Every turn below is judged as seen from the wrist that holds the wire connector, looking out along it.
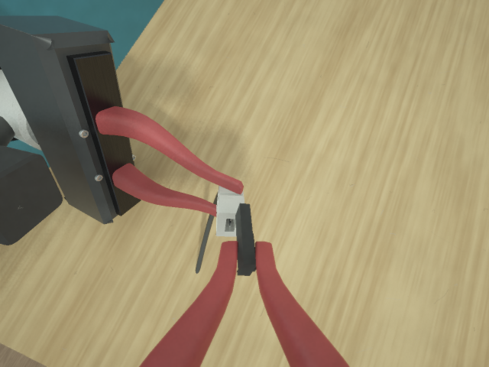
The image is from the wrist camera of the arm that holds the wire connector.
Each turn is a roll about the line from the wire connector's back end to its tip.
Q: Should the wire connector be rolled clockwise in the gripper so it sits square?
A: no
